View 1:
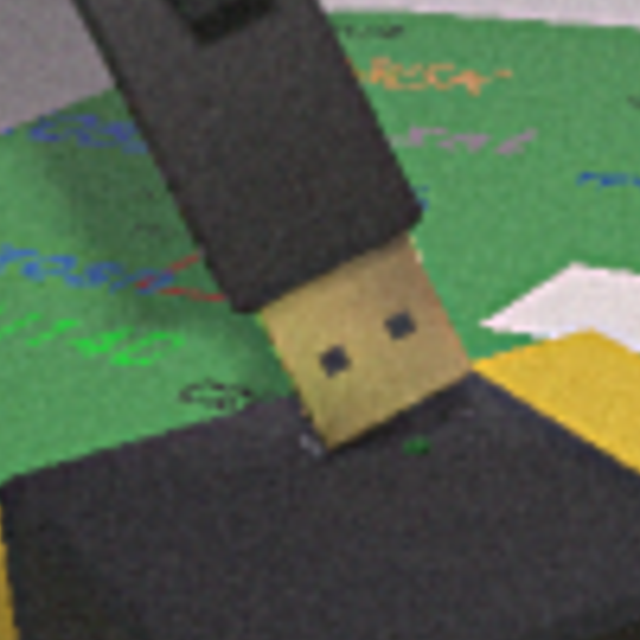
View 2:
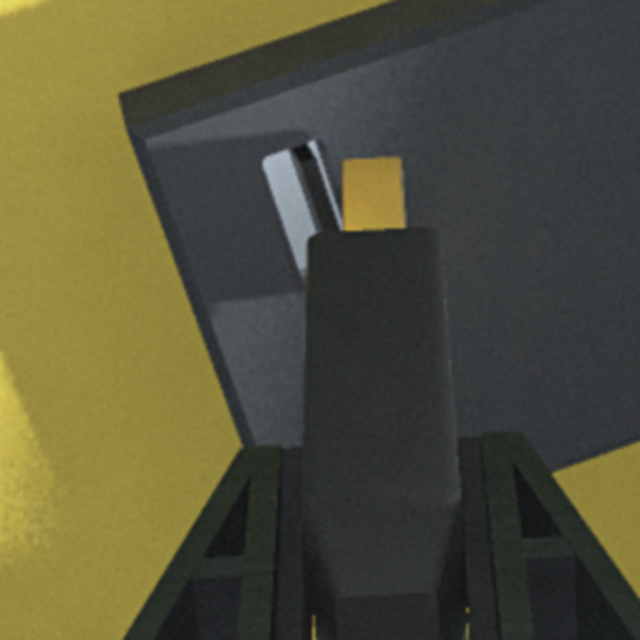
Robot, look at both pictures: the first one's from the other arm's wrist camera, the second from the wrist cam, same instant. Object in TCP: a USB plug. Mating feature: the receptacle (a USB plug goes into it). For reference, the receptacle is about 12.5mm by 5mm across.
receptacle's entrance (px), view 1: [384, 426]
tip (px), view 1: [395, 405]
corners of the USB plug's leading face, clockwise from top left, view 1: [316, 437], [461, 359], [476, 372], [327, 453]
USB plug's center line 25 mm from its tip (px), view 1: [243, 98]
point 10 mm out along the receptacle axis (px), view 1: [371, 299]
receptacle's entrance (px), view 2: [317, 223]
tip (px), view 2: [376, 225]
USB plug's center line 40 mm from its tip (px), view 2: [387, 570]
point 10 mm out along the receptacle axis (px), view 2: [334, 254]
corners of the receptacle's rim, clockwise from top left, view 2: [260, 158], [323, 137], [373, 287], [312, 308]
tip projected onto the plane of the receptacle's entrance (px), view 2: [369, 215]
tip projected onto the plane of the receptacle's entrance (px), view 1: [400, 446]
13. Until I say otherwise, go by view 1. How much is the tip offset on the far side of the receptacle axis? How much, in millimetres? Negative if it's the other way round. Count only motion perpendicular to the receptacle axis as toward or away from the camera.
-4
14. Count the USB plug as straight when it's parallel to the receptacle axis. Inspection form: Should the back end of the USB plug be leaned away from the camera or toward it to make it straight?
The back end should be leaned 5.1° toward the camera.
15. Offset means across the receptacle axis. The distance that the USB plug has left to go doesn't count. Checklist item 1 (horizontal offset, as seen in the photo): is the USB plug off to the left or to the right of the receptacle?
Right
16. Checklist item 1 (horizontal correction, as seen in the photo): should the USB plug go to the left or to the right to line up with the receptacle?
Left
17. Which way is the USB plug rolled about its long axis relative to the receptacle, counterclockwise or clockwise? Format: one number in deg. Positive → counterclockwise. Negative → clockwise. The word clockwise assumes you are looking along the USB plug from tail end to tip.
-12.8
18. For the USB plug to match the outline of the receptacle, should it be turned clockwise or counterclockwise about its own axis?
counterclockwise
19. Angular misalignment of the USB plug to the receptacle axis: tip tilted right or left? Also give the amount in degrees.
right, 19.6 degrees
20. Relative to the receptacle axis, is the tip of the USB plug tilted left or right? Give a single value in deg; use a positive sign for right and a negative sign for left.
19.6
